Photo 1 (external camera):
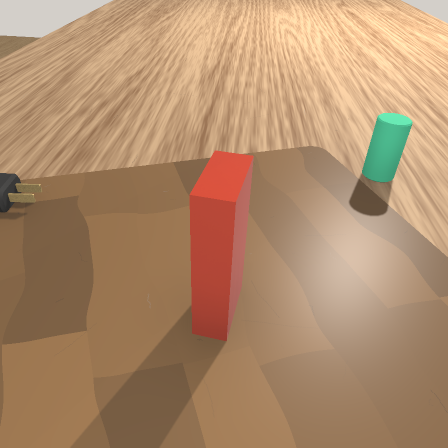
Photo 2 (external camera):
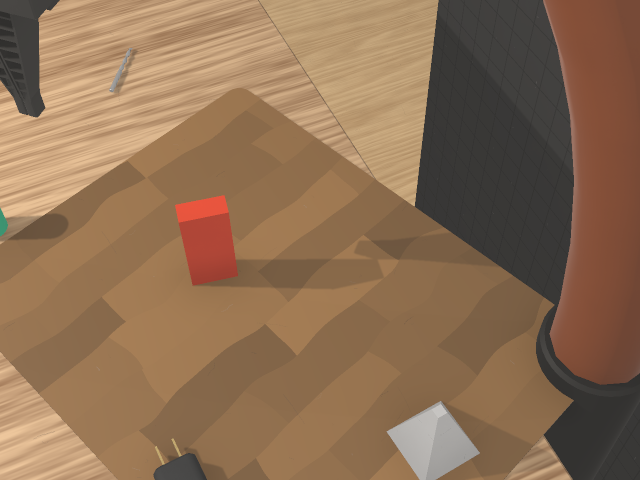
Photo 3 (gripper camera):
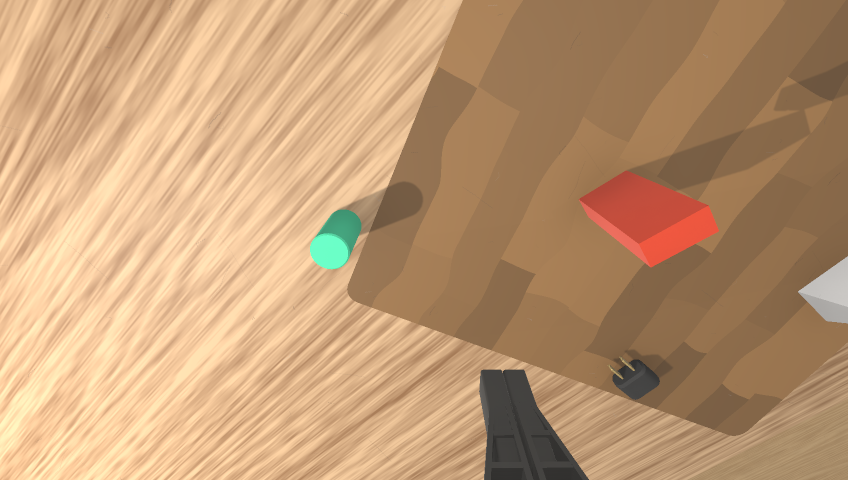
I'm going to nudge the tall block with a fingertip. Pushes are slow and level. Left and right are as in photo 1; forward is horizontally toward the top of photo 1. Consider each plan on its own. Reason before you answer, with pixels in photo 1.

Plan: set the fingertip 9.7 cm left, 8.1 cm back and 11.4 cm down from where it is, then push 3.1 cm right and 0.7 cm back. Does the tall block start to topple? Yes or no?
Center of mass: (221, 250)
Path: (163, 222) to (230, 234)
The push is 5.2 cm up, and the edge of the base is 0.9 cm past the center of mass.
Tipping takes table friction over about 0.2, and most tables have more.
Answer: Yes

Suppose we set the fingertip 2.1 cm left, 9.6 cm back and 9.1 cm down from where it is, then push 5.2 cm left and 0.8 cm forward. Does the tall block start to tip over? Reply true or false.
Center of mass: (221, 250)
Path: (345, 205) to (217, 190)
The push is 7.5 cm up, and the edge of the base is 0.9 cm past the center of mass.
Tipping takes table friction over about 0.1, and most tables have more.
Answer: true
